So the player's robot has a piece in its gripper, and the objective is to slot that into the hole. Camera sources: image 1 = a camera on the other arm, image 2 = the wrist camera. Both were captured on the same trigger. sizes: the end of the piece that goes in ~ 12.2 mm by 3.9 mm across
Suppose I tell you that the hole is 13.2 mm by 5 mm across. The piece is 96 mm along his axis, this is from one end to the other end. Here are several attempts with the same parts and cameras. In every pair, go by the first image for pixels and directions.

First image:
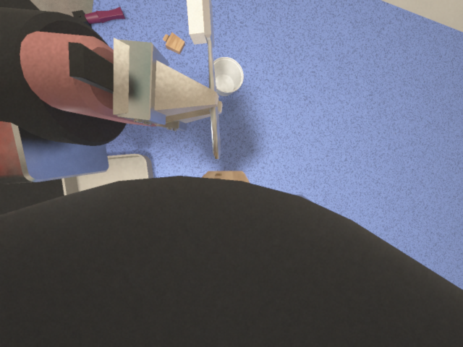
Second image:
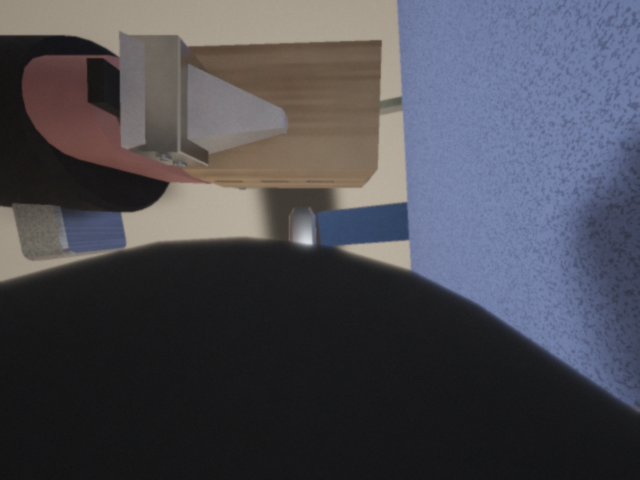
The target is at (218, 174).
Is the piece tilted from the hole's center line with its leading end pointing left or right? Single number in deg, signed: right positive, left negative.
3
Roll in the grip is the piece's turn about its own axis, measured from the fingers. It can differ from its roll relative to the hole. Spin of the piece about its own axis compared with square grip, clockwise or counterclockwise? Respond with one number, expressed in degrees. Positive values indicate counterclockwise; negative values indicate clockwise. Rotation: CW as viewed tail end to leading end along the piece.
0
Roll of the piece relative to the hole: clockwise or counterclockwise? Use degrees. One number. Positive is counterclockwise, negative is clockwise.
-4
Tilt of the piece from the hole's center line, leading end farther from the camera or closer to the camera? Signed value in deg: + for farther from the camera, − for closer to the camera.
-2
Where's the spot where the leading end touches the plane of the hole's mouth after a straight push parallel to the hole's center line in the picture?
(217, 176)
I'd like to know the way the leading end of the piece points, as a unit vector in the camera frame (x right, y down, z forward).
[0.06, 0.99, 0.11]

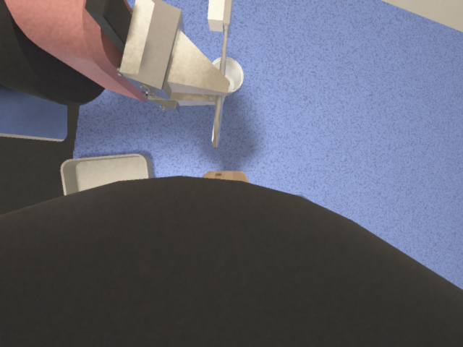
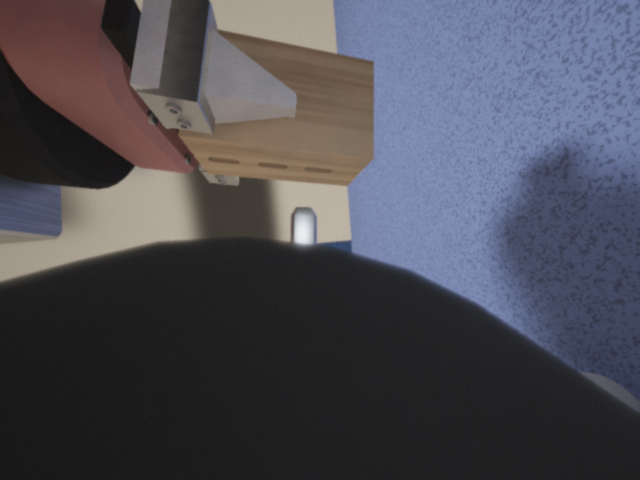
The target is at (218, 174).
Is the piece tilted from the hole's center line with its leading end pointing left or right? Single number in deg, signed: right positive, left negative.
-6
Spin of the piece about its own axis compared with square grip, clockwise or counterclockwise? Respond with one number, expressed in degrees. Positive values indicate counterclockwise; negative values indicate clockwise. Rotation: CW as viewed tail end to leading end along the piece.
-11
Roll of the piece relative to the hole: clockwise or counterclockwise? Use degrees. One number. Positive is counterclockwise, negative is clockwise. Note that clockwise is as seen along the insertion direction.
-1
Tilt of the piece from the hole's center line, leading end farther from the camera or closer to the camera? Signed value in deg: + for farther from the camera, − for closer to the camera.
-1
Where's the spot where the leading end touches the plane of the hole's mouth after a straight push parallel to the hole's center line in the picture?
(215, 176)
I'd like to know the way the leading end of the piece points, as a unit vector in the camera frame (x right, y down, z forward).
[-0.11, 0.99, 0.11]

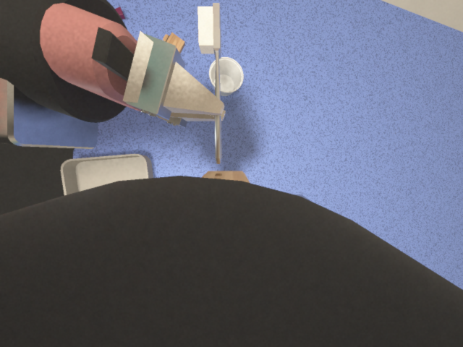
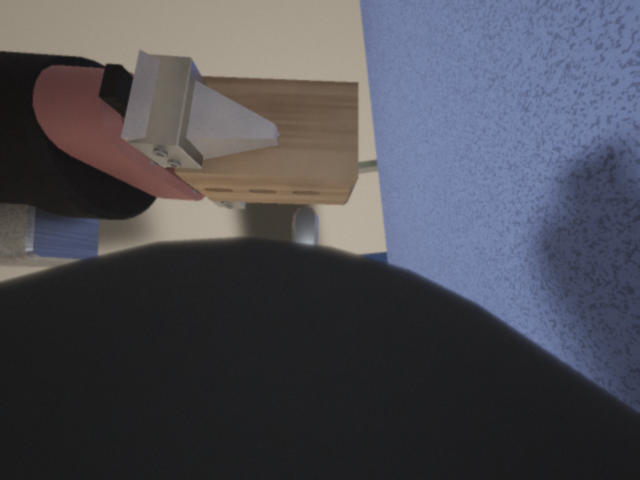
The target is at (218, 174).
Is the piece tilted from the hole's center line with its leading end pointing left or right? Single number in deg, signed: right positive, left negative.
0
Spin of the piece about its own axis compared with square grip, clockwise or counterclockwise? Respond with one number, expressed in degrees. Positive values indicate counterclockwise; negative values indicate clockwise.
0
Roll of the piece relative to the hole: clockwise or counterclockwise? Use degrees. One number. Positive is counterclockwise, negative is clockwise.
0
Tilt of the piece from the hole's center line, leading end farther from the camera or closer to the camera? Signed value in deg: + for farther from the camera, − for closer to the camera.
0
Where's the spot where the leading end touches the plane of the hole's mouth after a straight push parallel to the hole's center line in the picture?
(218, 174)
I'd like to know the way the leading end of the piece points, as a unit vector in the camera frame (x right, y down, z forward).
[0.00, 0.99, 0.14]

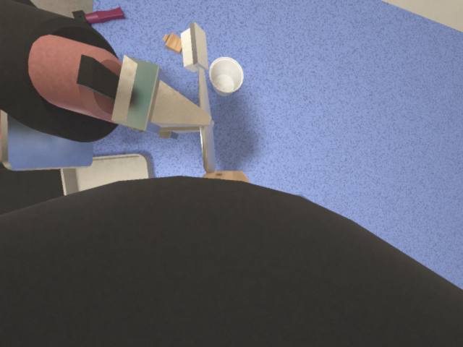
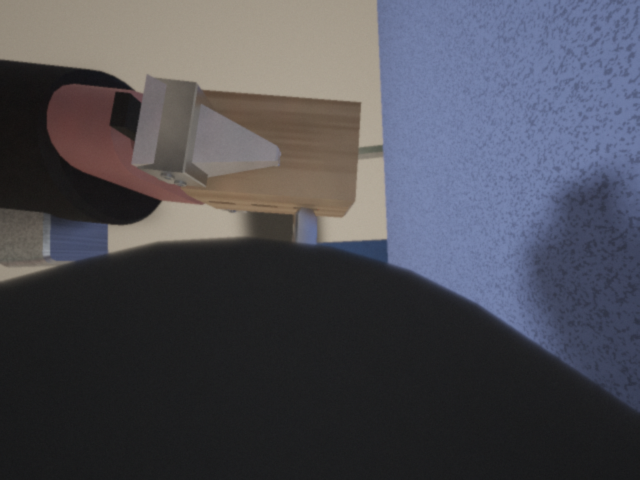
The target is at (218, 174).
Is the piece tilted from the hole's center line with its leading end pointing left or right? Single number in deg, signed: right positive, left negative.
4
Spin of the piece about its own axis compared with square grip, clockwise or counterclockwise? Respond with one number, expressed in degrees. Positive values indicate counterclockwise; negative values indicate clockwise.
-30
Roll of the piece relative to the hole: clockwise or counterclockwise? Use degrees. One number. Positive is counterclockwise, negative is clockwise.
-30
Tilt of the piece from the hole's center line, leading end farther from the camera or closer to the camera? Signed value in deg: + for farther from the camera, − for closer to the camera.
-3
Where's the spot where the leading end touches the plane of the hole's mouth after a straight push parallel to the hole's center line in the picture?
(210, 174)
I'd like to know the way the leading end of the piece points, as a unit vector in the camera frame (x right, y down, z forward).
[0.08, 0.99, 0.10]

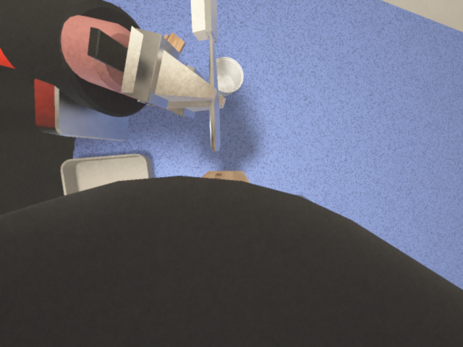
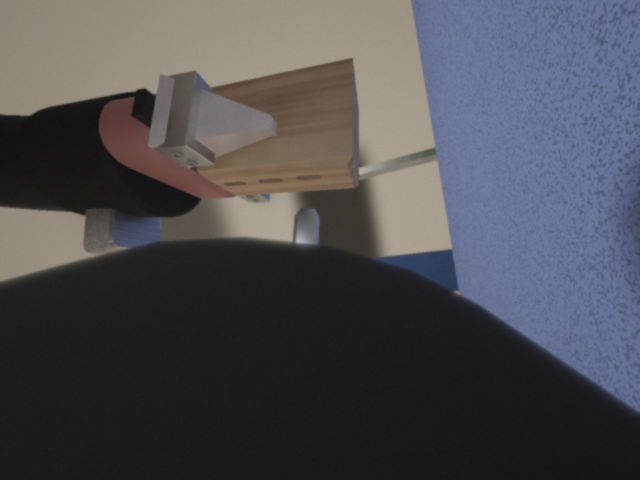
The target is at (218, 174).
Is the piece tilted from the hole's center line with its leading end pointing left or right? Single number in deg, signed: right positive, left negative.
1
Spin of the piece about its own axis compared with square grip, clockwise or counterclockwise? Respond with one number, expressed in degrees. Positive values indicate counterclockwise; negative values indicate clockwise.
0
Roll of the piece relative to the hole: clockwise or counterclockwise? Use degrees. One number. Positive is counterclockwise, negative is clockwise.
-15
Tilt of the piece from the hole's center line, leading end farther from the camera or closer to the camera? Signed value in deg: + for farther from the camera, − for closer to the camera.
1
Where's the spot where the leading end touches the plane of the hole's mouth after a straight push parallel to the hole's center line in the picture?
(216, 174)
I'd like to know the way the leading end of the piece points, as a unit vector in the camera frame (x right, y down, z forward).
[0.02, 0.99, 0.16]
